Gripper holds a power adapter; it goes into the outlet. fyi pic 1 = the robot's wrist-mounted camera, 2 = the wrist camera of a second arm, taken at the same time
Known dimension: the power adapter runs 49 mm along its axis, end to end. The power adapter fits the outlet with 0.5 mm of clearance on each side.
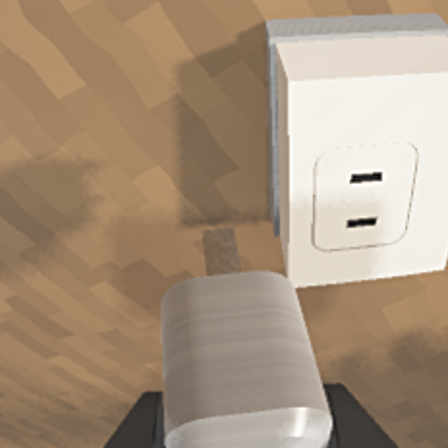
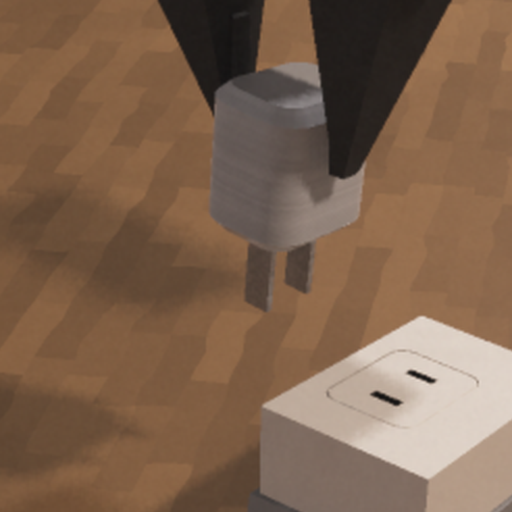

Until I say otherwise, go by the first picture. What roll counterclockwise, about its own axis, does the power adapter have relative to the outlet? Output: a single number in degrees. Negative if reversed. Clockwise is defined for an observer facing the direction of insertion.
-1
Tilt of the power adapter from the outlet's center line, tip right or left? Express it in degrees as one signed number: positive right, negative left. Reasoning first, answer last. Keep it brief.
Tip at (219,253)
30 mm back along its center line: (236,373)
If it were straight, that would be at (222,374)
The difference has a component of 13.9 px right
At about 5.98 px/mm, that's 13.9 / 5.98 = 2.3 mm
Its rear end leans asin(2.3 / 30) = 4° that way, so its tip points left
=> -4
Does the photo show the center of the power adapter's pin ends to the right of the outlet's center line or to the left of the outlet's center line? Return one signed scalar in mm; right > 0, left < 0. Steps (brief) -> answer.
Tip at (219,253), outlet at (364,200)
Gap along the axis ≈ 10.7 mm
Pushed straight in, it lands at (218,221)
Its miss has a component of 147.4 px left
Scale that way ≈ 4.5 px/mm
Offset = 147.4 / 4.5 = 32.8 mm
=> -32.8
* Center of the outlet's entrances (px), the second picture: (404,387)
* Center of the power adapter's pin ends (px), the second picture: (277,297)
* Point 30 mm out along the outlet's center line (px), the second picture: (413,260)
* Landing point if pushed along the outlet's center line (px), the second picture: (276,341)
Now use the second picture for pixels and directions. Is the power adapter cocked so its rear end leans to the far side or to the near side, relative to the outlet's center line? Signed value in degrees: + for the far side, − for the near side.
-3
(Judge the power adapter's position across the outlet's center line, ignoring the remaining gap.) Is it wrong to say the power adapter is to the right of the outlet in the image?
Yes
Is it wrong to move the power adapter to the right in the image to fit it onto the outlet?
No
